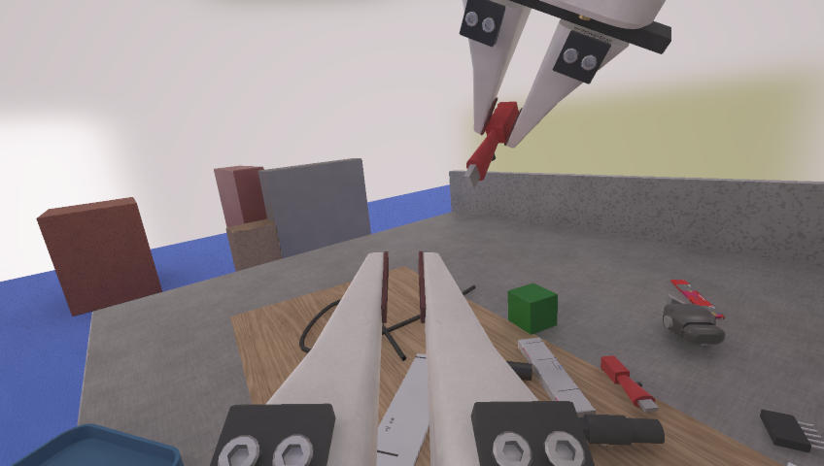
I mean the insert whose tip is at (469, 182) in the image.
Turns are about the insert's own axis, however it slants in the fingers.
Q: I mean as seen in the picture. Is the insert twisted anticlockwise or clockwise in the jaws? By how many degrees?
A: Anticlockwise, 28°
